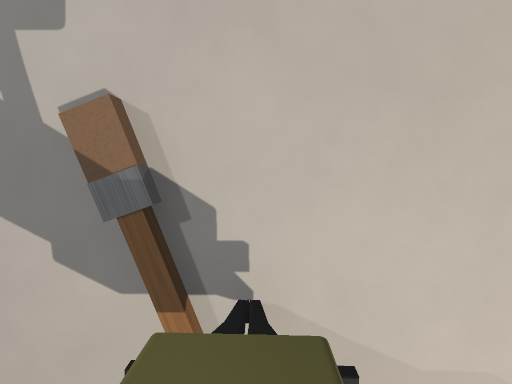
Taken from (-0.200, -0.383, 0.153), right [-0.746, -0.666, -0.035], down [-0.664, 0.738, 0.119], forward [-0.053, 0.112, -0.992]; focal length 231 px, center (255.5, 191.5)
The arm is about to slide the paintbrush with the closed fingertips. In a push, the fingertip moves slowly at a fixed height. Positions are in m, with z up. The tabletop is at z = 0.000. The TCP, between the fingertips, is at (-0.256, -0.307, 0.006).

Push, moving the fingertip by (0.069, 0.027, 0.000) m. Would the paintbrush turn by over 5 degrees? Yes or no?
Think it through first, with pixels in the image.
The push goes from (249, 304) to (146, 266).
In the image, it goes mostly left.
The center of mass is at (137, 219).
The push's line passes below the center of mass.
Pushing left, below the center of mass, turns it clockwise.
Answer: Yes

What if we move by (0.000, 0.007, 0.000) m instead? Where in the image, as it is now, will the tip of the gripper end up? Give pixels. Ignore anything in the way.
(242, 310)
